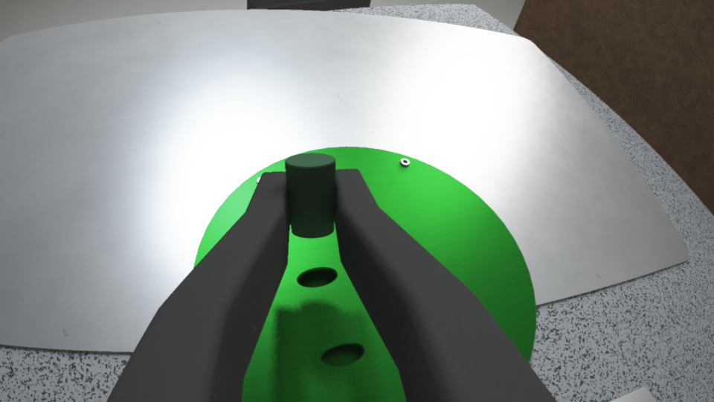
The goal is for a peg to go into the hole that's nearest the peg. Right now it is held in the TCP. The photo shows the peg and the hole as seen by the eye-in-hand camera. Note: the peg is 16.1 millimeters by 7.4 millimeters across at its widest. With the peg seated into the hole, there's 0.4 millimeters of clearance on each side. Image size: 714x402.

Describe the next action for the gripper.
Tilt the peg's tail end 6.8 degrees right and 3.7 degrees closer to the camera, pivoting on its tip. Twist it 13.3 degrees counterclockwise, as seen from its tail end. Move the peg 5 mm right and 5 mm closer to the camera. Then guide it straight in.
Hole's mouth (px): (317, 277)
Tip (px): (312, 231)
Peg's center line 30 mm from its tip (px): (310, 171)
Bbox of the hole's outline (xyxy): [297, 267, 336, 286]
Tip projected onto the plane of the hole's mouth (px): (308, 264)
